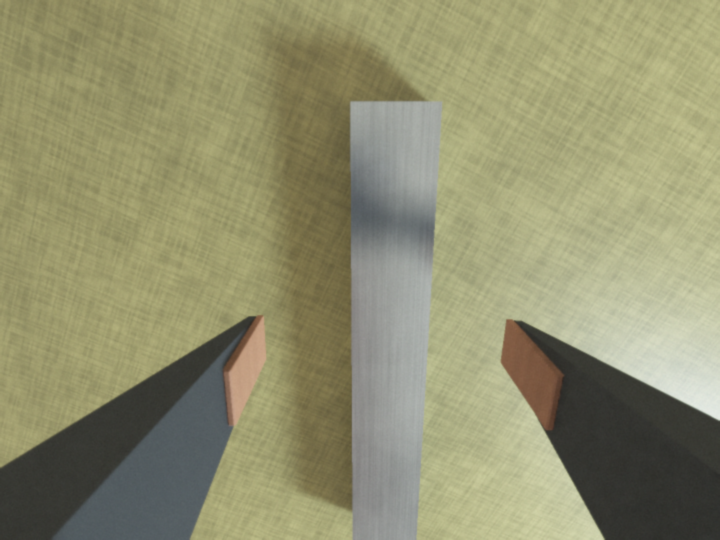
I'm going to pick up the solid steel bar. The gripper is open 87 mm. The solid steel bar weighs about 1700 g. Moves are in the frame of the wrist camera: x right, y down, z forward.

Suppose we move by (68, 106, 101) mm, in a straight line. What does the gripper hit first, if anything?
The solid steel bar

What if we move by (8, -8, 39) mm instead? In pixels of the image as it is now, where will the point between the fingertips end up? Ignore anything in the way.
(395, 305)
